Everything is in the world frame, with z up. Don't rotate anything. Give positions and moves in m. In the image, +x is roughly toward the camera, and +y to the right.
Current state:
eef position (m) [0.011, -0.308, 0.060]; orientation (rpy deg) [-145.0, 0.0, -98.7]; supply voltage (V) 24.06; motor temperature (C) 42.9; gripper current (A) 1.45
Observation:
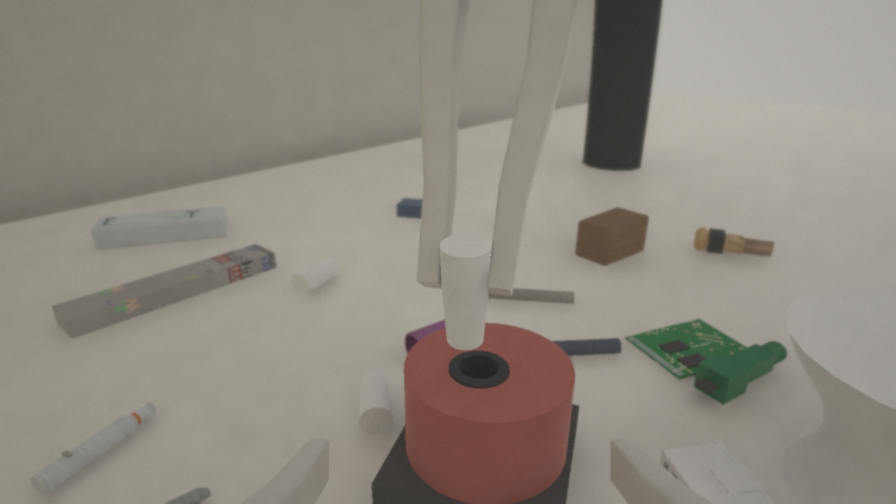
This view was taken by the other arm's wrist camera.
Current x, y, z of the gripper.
[0.011, -0.308, 0.060]
